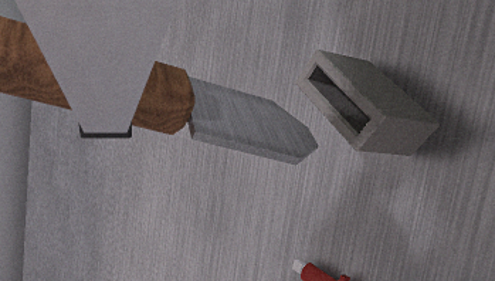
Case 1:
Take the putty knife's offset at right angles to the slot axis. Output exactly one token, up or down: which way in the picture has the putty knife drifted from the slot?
down
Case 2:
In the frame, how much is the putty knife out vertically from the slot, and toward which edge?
10.9 mm, toward the bottom edge
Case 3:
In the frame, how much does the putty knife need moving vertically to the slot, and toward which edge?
10.9 mm, toward the top edge
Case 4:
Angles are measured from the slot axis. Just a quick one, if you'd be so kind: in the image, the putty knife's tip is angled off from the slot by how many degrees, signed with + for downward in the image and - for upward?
+7°
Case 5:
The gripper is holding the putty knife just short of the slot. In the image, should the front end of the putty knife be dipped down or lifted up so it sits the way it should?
up
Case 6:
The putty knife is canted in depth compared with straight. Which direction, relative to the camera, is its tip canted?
Toward the camera
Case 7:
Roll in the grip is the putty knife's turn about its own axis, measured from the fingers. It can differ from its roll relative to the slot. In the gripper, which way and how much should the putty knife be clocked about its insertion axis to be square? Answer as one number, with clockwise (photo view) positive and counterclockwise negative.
9°
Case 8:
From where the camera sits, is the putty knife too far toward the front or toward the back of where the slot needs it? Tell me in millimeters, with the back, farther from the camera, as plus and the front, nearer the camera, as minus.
-16.5 mm
